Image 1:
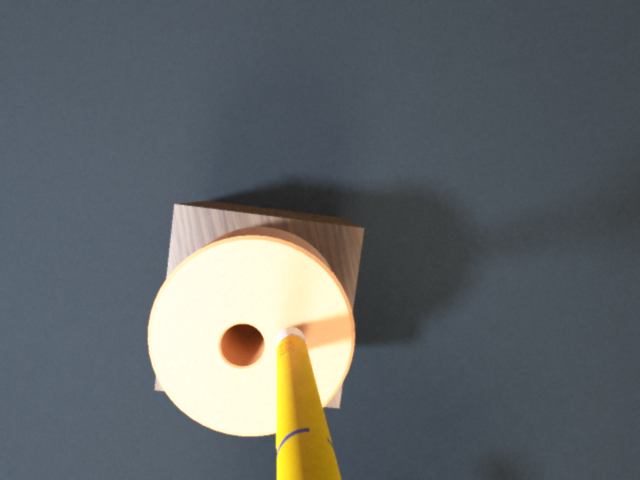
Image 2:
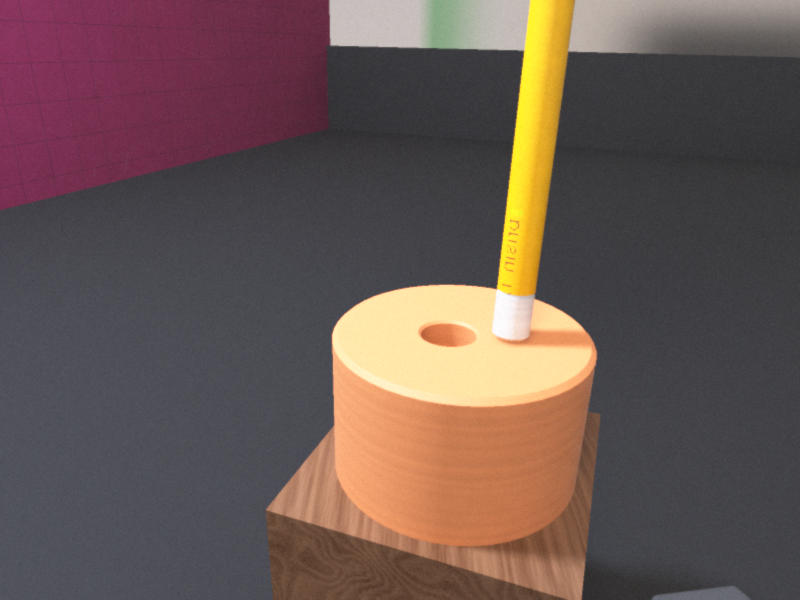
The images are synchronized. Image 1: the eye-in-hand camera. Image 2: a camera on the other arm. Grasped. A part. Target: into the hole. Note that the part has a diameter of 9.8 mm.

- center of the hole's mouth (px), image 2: (448, 332)
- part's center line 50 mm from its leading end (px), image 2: (534, 145)
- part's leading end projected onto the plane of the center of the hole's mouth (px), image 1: (290, 340)
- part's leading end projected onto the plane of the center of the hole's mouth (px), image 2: (510, 337)
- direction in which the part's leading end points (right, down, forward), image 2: [-0.06, 0.94, 0.33]
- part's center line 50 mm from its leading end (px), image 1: (297, 389)
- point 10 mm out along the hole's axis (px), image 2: (450, 299)
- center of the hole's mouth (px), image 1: (242, 345)
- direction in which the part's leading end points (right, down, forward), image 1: [-0.08, -0.02, 1.00]
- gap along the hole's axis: 0.4 mm
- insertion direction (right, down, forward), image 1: [-0.06, -0.09, 0.99]
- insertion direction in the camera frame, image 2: [-0.02, 0.92, 0.39]
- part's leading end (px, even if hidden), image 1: (290, 340)
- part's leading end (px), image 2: (510, 335)
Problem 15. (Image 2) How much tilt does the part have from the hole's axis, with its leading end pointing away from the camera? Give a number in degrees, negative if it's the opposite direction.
-3.9
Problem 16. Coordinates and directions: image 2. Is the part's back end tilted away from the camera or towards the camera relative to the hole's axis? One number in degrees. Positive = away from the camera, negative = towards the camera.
3.9
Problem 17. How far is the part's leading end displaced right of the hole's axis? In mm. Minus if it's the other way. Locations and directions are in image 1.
16.2
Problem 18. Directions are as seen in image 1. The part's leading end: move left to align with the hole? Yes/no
yes
